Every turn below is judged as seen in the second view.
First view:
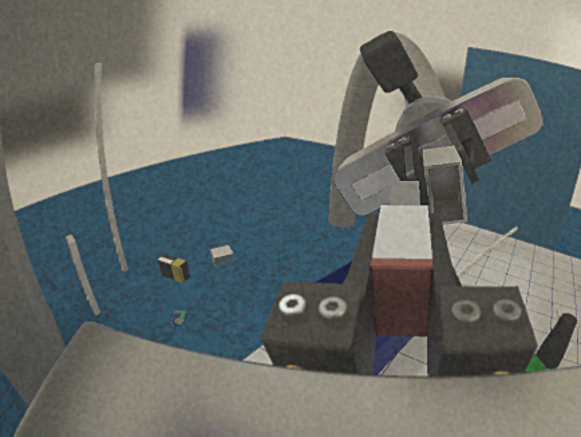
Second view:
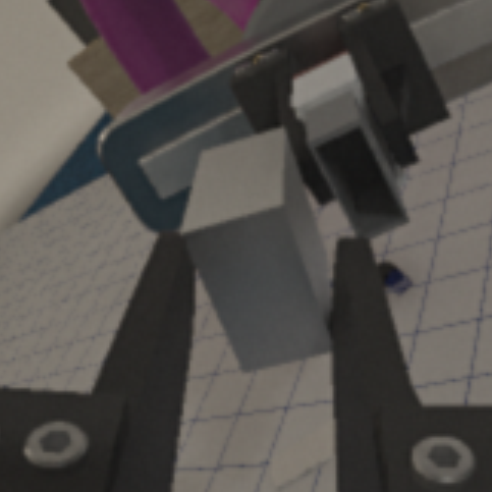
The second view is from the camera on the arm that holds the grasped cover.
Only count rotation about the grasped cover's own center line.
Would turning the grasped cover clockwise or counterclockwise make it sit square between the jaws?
Clockwise

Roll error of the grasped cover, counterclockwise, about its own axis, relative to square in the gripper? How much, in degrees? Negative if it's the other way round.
+20
